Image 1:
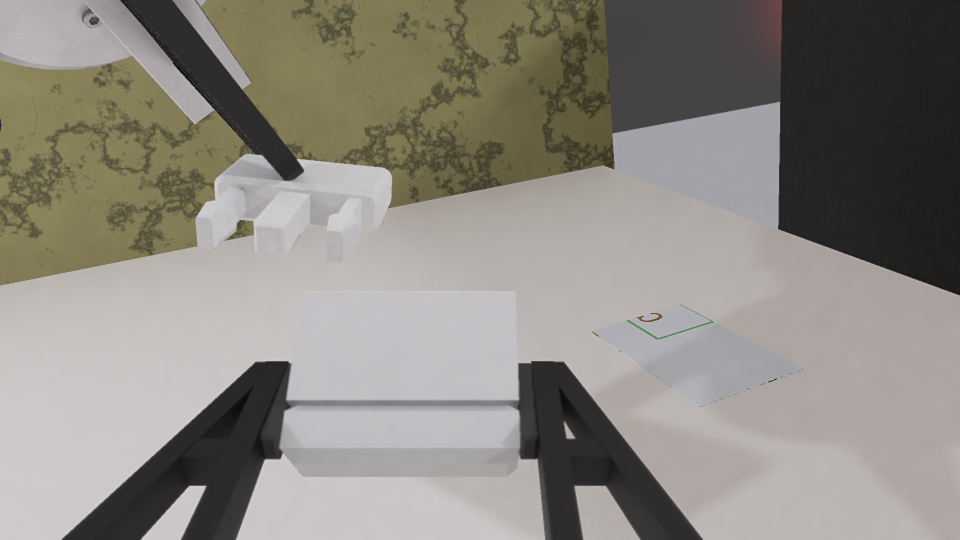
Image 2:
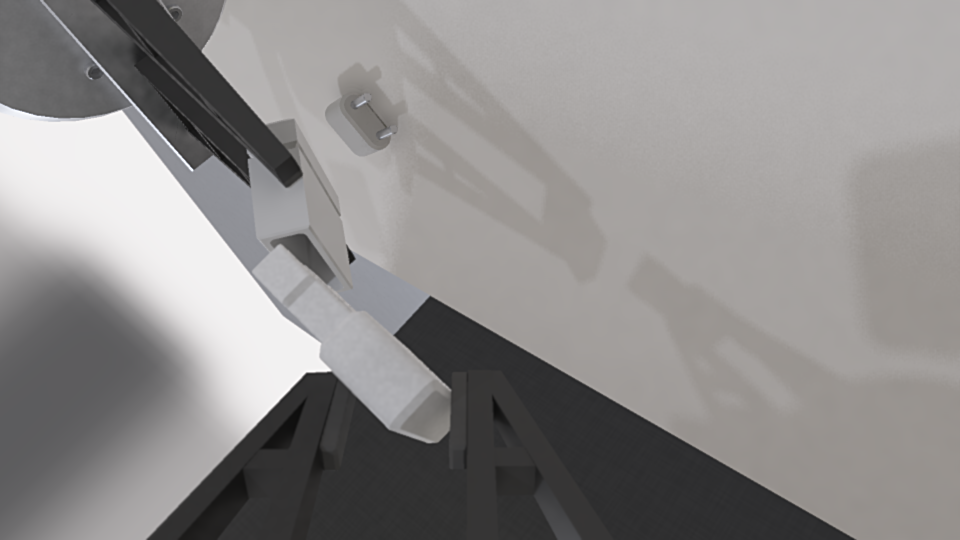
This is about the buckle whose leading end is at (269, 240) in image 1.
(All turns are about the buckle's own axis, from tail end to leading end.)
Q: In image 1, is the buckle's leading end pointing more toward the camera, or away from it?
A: toward
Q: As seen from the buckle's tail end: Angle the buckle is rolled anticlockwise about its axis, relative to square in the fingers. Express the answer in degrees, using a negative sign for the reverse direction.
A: 10
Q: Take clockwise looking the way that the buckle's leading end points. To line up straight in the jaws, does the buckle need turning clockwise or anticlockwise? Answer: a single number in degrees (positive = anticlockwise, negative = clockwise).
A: -10
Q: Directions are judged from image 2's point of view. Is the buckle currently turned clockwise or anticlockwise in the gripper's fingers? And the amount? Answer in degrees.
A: anticlockwise, 10°
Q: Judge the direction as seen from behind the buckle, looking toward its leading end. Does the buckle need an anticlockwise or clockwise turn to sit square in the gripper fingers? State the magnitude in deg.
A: clockwise, 10°
